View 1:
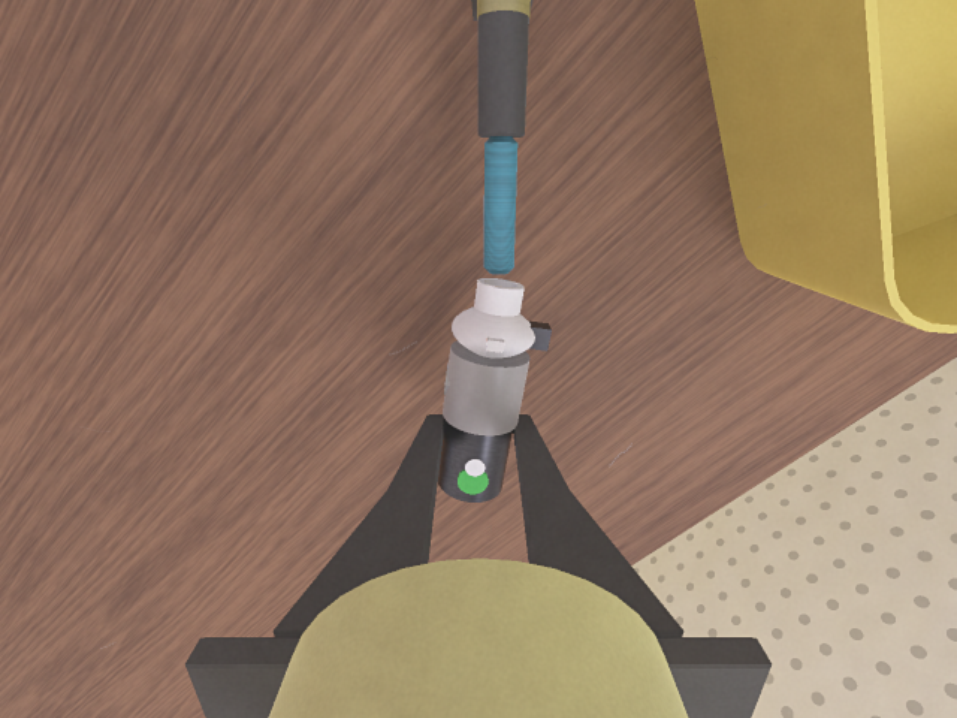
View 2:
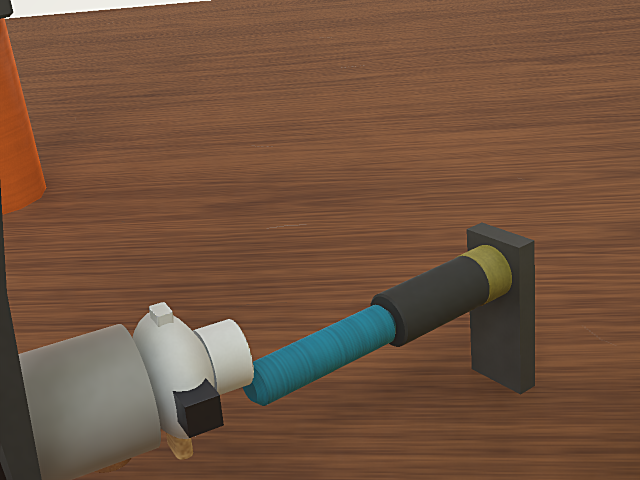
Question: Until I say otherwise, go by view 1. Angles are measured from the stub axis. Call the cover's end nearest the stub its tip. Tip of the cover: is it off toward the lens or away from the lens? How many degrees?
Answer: Away from the lens, 2°
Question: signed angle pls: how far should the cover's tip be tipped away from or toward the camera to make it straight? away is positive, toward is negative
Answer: -2°
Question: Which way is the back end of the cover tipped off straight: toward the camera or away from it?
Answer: The back end is tipped toward the camera.
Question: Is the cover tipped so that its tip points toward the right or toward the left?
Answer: Its tip points toward the right.
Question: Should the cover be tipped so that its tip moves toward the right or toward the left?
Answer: Its tip should move toward the left.
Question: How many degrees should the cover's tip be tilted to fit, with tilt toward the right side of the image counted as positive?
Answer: -8°
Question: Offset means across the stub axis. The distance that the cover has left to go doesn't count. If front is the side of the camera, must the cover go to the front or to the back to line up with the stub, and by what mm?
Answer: To the back, 11.5 mm.
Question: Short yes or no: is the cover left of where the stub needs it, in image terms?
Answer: No
